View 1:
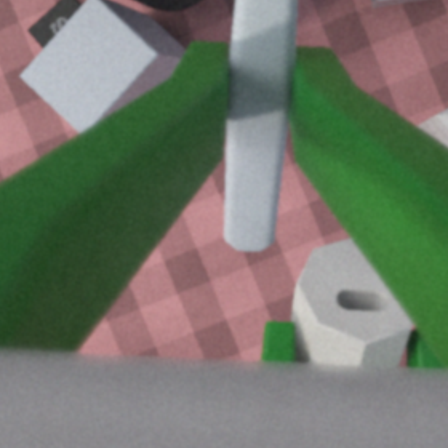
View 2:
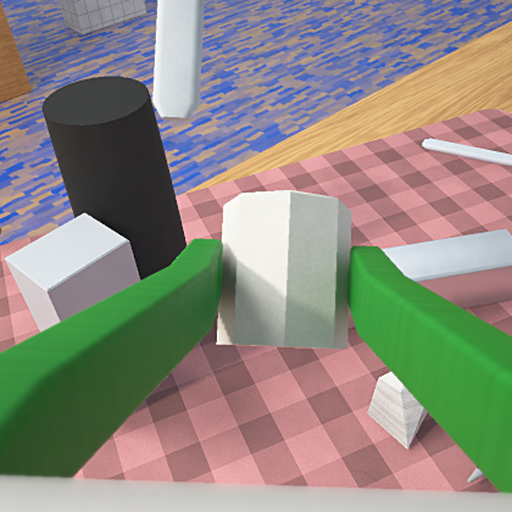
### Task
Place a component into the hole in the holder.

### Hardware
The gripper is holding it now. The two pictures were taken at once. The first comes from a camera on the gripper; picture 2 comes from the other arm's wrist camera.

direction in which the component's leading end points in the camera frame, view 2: [-0.04, 1.00, -0.02]
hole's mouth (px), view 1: x=362, y=300
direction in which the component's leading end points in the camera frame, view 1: [-0.04, 0.67, 0.74]
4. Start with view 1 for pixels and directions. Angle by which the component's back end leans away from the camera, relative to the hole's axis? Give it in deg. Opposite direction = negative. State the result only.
-4
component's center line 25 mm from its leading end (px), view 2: x=180, y=24
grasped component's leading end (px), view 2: x=175, y=118
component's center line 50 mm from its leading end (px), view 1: x=259, y=103
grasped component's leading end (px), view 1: x=248, y=245
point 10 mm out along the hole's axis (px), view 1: x=367, y=277
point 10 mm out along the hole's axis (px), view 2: x=290, y=165
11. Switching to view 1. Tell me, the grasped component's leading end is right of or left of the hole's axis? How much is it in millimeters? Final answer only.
left, 30 mm
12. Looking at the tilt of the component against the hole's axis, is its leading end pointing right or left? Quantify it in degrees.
left, 1 degree
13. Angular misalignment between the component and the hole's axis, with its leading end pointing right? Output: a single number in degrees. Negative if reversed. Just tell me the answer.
-1
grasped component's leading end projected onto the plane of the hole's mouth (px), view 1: x=245, y=295
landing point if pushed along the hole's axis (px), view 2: x=170, y=197
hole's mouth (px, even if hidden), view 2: x=289, y=202
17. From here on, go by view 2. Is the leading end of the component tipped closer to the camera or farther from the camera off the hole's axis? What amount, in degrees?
farther, 4 degrees
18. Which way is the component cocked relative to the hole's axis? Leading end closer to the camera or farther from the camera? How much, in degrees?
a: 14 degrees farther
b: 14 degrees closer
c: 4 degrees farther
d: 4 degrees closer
c
